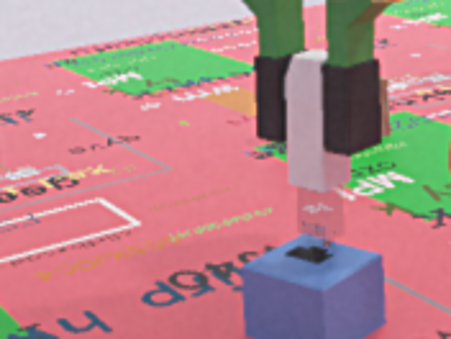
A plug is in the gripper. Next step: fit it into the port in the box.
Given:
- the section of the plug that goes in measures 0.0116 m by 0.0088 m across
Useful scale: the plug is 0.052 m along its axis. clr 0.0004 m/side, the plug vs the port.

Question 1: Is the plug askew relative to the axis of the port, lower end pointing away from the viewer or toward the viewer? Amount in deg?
0°
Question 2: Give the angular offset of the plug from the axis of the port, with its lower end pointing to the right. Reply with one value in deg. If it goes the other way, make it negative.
-2
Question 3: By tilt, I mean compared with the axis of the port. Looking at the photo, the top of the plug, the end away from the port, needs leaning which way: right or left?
left
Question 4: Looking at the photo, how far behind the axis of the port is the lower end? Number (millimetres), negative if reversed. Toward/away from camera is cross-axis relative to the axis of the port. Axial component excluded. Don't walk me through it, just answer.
7
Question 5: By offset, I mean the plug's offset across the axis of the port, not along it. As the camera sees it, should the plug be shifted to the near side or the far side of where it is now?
the near side
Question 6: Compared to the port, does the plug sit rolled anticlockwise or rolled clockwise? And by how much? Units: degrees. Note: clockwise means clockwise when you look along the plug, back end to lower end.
Hard to tell from this view: probably between 11° clockwise and 19° anticlockwise. I'd look again from closer, or from another side.
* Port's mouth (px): (308, 254)
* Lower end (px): (320, 233)
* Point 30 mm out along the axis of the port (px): (302, 149)
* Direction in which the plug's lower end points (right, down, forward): [0.03, 1.00, 0.09]
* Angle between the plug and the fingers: 2°
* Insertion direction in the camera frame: [0.06, 0.99, 0.09]
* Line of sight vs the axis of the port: 68°
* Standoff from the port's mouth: 3 mm
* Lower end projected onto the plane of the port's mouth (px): (321, 244)
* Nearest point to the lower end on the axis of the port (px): (307, 244)
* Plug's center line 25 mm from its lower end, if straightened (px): (316, 147)
